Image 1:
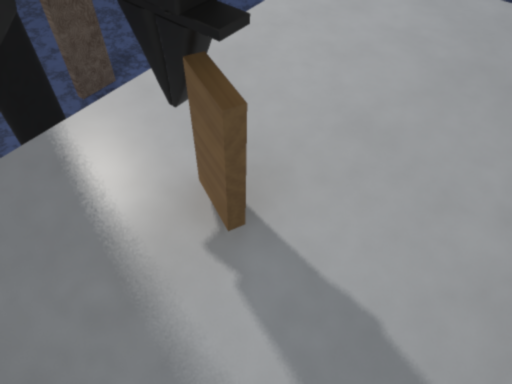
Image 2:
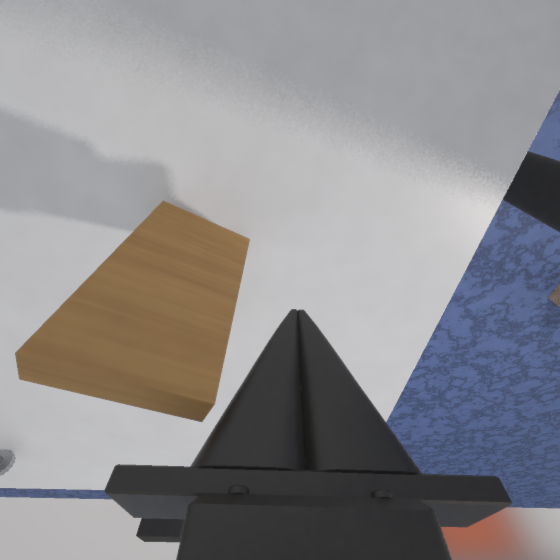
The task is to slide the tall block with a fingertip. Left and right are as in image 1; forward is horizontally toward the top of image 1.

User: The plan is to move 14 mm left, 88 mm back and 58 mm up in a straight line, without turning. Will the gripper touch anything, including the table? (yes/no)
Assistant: yes
